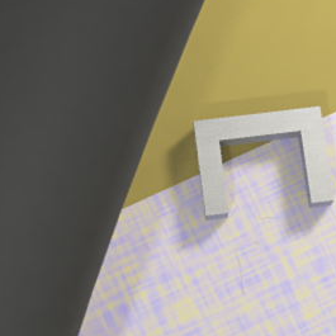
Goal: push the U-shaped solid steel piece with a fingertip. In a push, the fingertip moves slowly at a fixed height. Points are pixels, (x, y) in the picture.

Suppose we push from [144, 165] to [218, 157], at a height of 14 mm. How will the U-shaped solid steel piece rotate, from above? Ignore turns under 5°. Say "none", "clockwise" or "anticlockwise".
none
